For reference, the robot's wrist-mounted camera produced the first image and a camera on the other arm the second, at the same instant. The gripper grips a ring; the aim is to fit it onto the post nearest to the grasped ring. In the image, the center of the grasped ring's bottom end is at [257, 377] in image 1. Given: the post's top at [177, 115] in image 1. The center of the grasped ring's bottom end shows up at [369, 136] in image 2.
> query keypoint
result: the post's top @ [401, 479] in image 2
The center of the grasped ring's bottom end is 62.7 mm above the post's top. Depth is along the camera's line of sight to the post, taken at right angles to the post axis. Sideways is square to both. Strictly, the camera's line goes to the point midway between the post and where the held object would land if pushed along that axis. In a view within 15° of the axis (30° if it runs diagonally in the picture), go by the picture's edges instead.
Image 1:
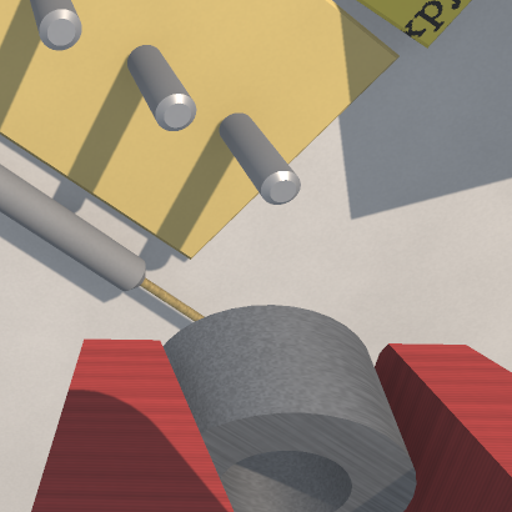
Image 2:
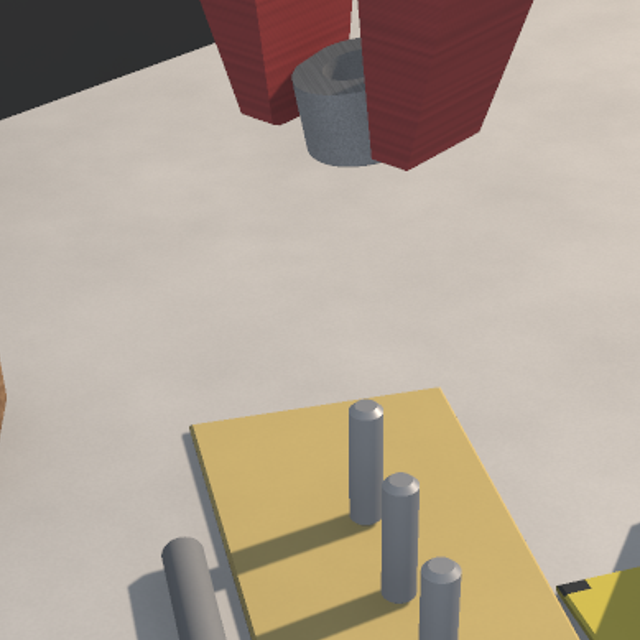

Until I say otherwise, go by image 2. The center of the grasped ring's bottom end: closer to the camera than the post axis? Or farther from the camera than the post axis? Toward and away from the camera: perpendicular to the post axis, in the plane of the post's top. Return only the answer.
farther
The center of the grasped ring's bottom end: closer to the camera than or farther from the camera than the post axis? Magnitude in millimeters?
4.7 mm farther
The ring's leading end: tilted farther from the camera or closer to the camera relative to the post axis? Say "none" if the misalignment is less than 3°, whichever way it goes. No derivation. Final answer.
none
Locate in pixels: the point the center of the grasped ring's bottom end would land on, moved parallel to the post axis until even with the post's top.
[369, 463]
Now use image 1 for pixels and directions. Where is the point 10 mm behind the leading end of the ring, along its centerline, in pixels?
[279, 470]
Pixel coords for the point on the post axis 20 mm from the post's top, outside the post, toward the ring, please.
[211, 171]
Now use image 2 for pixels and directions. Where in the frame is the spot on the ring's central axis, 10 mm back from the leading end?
[358, 75]
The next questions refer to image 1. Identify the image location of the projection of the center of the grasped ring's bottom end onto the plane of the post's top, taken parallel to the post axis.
[132, 115]
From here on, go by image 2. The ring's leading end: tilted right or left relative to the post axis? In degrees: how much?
10.0° right
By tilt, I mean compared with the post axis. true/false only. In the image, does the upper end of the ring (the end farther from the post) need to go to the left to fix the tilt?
false
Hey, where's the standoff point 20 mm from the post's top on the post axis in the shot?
[402, 385]
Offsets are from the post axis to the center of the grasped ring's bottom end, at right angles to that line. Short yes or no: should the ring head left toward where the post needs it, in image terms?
No
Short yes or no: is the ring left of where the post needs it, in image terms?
Yes
